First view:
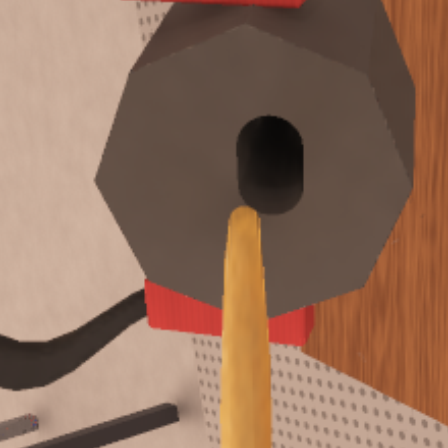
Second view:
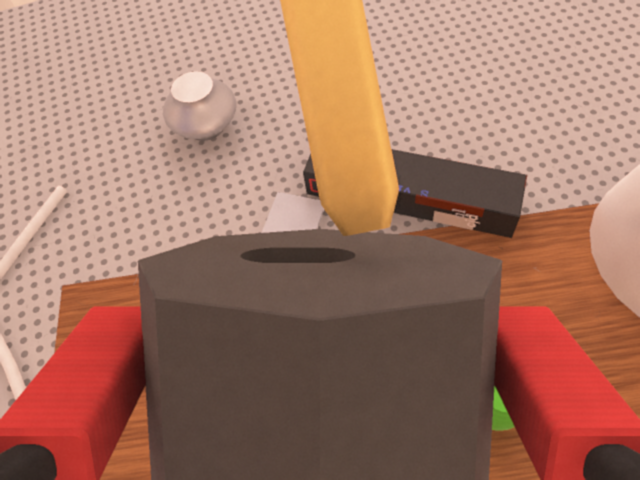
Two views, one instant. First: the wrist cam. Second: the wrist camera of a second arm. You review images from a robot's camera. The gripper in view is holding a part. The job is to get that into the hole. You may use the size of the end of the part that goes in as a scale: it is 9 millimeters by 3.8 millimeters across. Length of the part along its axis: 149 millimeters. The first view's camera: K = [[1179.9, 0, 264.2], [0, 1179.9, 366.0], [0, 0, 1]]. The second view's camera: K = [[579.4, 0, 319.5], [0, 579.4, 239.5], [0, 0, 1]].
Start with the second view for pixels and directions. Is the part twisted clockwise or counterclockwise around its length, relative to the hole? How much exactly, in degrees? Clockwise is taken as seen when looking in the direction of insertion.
Clockwise, 9°

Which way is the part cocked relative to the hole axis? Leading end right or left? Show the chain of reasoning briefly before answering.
Leading end at x=366, y=231
20 mm back along its center line: x=331, y=56
If it were straight, that would be at x=369, y=47
The difference has a component of 36.6 px left
At about 9.15 px/mm, that's 36.6 / 9.15 = 4.0 mm
Its tail end leans asin(4.0 / 20) = 12° that way, so its leading end points right
Final answer: Right

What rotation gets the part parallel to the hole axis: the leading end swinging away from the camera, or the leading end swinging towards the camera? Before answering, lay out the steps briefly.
If it were straight, the part would be seen about 80° from end-on
It's seen about 87° from end-on
Its tail end leans 87 - 80 = 7° away from the camera, so its leading end points towards the camera
Final answer: Away

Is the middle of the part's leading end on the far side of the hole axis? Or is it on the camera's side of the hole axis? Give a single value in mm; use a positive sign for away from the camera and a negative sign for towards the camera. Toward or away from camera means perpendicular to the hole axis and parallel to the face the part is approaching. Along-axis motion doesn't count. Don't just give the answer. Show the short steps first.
The second view: leading end at x=366, y=231, hole at x=298, y=254
The first view: leading end at x=241, y=232, hole at x=270, y=166
Let g be the gap along the axis, d the offset away from the second view's camera, and s the offset to the right in the second view
s ≈ 8.0 mm
In the second view it looks 2.6 mm out along the axis: 0.98 g + 0.22 d - 0.01 s = 2.6
In the first view it looks -1.3 mm across the axis (right is positive): 0.97 d + 0.26 s = -1.3
Solving: g = 3.5 mm, d = -3.5 mm
Final answer: -3.5
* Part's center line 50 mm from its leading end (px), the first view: x=244, y=370
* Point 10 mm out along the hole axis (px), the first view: x=261, y=198
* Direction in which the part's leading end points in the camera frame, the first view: [-0.02, -0.36, 0.93]
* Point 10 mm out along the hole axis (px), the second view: x=297, y=171
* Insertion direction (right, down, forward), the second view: [0.00, 0.98, 0.19]
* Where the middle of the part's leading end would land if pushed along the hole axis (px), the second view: x=365, y=261
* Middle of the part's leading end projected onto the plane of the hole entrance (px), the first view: x=245, y=221

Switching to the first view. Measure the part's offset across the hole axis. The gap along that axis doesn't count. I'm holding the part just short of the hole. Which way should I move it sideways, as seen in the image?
Right.
